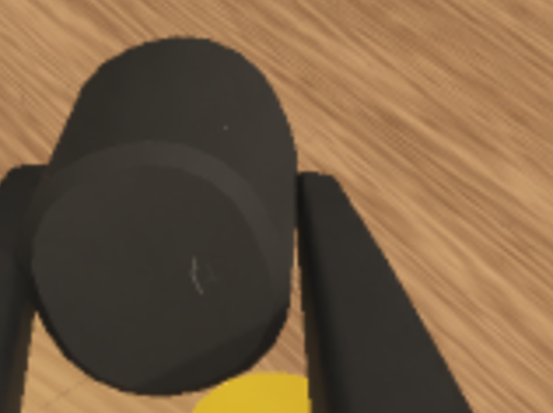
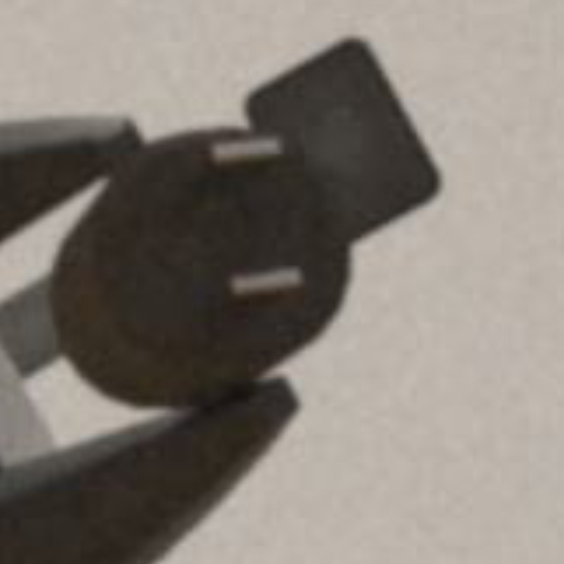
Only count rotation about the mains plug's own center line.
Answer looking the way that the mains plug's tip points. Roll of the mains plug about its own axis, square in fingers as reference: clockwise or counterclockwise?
counterclockwise
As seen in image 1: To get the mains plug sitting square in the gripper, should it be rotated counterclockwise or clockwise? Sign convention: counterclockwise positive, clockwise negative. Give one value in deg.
-24.1
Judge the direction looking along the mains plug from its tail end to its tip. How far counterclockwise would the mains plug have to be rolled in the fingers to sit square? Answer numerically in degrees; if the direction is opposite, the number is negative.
-24.1
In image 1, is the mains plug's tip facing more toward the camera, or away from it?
away
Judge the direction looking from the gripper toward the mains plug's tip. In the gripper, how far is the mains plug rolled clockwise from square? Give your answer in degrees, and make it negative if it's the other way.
-24.1
